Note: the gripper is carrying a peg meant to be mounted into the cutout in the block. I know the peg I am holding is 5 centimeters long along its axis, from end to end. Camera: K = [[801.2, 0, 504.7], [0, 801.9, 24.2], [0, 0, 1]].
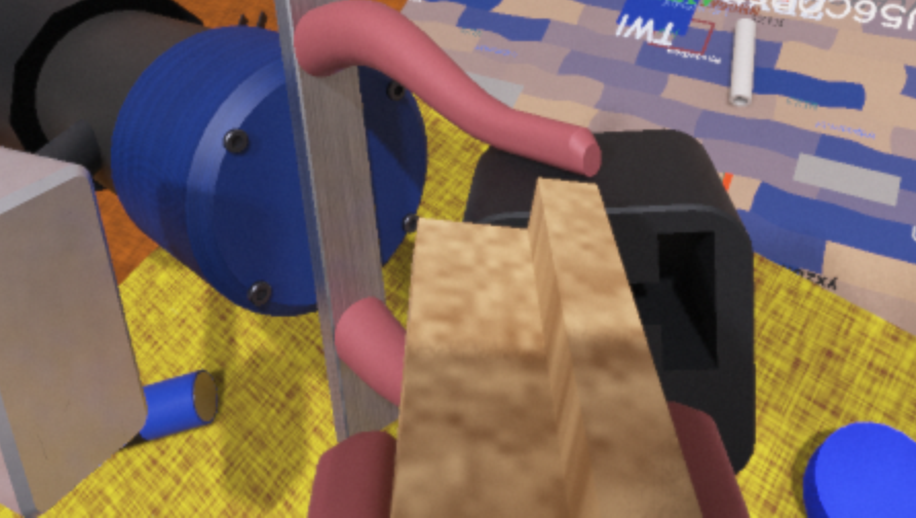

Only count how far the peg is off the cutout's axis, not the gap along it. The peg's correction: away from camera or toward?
Away from the camera.
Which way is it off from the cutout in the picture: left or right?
Left
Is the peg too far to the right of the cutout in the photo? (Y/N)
N
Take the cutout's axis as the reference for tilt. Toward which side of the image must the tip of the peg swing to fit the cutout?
Right
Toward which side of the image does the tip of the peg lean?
Left
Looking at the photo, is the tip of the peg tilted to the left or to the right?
To the left.
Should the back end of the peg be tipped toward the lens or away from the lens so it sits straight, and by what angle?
Toward the lens, 7°
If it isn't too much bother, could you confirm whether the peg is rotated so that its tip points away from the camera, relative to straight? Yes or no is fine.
No
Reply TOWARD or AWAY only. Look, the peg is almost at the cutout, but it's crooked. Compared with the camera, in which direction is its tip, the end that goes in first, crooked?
TOWARD
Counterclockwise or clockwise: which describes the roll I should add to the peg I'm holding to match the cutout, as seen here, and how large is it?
Counterclockwise, 14°.
